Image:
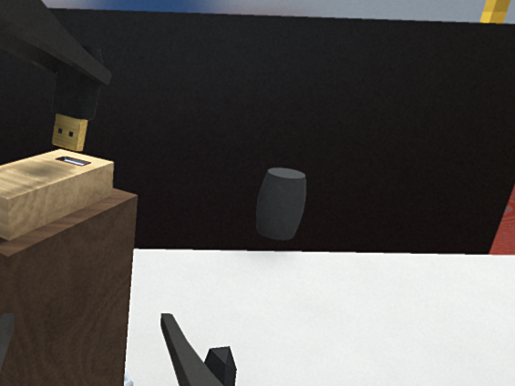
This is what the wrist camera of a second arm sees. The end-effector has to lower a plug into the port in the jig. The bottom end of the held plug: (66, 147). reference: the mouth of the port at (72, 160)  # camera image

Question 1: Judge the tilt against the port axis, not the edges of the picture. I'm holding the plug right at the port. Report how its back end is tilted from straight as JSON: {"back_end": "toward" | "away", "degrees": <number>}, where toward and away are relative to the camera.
{"back_end": "away", "degrees": 4}

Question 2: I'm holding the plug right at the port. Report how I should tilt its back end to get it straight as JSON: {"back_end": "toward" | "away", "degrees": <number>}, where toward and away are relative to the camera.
{"back_end": "toward", "degrees": 4}

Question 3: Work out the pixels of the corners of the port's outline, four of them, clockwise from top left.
(56, 159), (64, 156), (90, 162), (81, 165)

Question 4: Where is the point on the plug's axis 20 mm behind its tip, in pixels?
(75, 94)

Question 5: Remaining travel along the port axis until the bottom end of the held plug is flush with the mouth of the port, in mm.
6.1 mm

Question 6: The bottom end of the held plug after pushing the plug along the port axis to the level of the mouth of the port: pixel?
(66, 162)

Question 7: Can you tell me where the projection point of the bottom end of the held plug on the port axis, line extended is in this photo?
(73, 145)
